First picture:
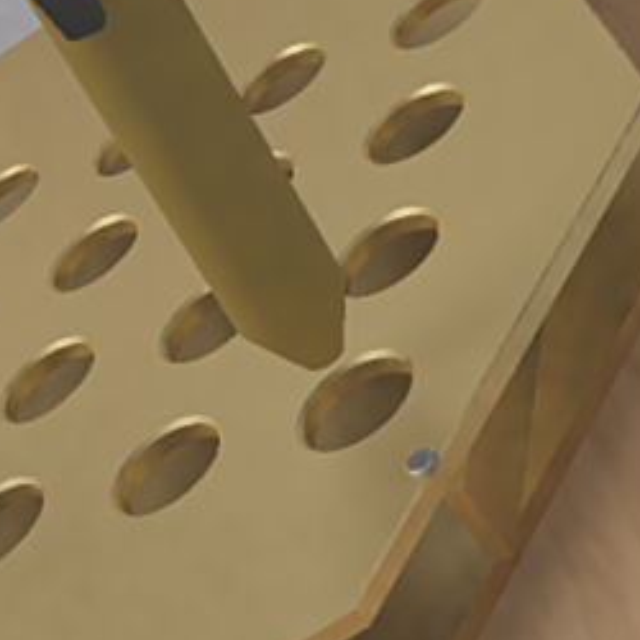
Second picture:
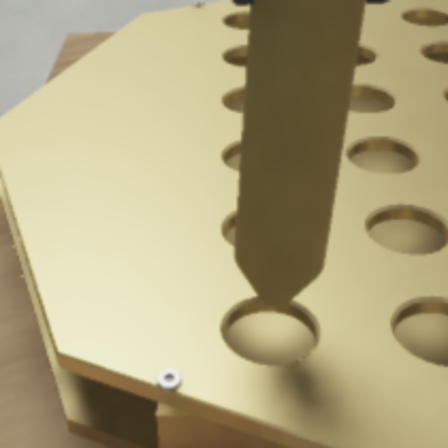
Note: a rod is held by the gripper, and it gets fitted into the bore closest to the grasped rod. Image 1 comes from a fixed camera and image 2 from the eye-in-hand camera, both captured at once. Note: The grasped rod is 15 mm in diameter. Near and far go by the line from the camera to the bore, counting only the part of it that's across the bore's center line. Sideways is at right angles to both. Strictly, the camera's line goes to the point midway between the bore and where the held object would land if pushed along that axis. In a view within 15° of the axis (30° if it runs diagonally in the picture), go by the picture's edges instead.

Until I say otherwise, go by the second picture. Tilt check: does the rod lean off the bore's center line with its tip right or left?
left

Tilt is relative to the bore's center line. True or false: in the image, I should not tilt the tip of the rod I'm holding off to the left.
True

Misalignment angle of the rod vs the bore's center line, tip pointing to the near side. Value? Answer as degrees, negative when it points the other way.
-5

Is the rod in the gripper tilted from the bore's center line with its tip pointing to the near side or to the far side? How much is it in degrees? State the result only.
far side, 5 degrees
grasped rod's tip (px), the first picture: [323, 355]
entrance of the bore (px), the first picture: [354, 400]
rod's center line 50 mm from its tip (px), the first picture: [123, 28]
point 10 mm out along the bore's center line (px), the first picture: [312, 346]
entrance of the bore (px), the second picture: [270, 328]
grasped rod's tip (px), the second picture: [274, 295]
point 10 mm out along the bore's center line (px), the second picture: [271, 284]
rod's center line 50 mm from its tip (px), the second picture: [304, 30]
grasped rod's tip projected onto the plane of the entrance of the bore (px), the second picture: [273, 329]
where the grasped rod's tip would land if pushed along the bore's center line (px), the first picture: [355, 396]
